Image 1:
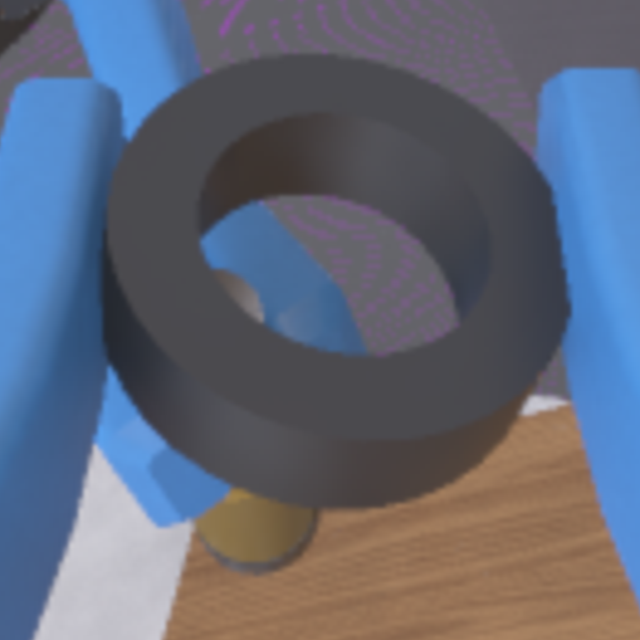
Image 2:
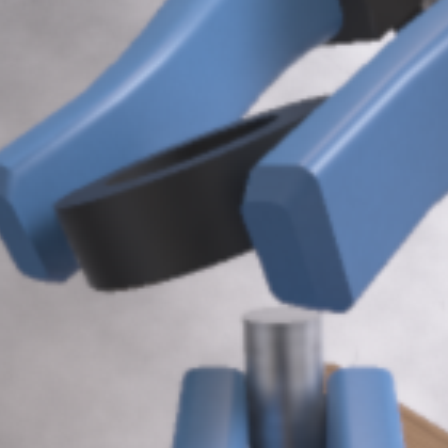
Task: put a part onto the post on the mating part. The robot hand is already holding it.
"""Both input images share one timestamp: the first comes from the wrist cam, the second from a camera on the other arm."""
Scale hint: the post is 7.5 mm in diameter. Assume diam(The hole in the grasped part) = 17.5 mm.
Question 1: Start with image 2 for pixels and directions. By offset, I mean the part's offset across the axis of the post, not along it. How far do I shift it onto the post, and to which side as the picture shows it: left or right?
5 mm to the right
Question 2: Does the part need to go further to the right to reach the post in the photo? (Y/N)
Y
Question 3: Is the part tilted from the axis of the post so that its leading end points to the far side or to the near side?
far side
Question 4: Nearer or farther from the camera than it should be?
farther
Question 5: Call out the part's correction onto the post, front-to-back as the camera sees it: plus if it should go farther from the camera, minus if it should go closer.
-6 mm
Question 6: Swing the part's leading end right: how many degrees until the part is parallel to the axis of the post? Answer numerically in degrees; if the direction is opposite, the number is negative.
-18
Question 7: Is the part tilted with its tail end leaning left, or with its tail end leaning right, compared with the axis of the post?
left
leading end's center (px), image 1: x=321, y=304
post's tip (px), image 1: x=207, y=319
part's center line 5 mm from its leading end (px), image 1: x=336, y=258
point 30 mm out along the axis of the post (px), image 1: x=153, y=118
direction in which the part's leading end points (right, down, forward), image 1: [-0.19, 0.67, 0.72]
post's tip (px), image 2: x=282, y=314
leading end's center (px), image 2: x=224, y=231
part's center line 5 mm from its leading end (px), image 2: x=204, y=182
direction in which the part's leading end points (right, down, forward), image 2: [0.34, 0.87, 0.34]
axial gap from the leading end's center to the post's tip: 7 mm
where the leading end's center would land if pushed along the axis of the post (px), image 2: x=228, y=304
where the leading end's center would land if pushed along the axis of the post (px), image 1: x=322, y=340
